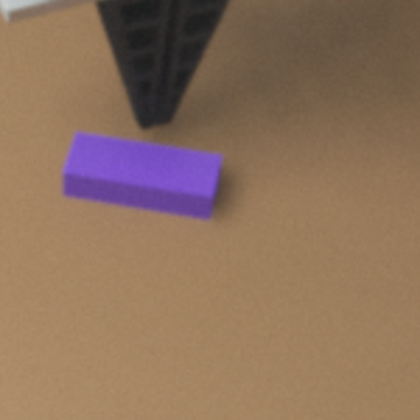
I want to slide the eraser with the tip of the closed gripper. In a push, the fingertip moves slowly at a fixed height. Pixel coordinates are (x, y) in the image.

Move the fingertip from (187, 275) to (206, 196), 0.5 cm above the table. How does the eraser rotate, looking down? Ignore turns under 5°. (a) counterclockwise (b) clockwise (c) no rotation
a

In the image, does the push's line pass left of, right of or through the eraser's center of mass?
Right of it

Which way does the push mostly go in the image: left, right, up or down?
up
